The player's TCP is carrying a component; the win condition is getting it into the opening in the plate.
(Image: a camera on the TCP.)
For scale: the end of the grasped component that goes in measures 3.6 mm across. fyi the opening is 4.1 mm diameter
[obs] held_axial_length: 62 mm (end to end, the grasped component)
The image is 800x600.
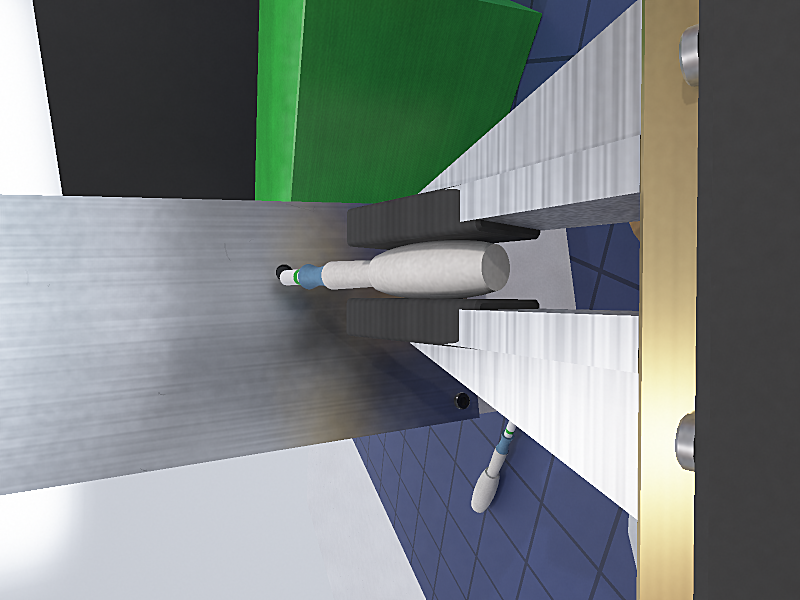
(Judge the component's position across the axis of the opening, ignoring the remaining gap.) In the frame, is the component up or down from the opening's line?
It's down from the line in the frame.
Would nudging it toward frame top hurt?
No
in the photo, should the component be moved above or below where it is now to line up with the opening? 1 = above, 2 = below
1
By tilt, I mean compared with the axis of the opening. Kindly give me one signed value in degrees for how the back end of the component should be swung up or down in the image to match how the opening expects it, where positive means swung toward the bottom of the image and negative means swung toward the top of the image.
-6°
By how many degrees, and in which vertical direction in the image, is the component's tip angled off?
6° up
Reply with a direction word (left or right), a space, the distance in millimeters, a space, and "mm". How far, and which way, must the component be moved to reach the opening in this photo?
right 1.0 mm
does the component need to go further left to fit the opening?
no
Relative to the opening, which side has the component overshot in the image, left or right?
Left
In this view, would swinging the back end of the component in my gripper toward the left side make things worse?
No
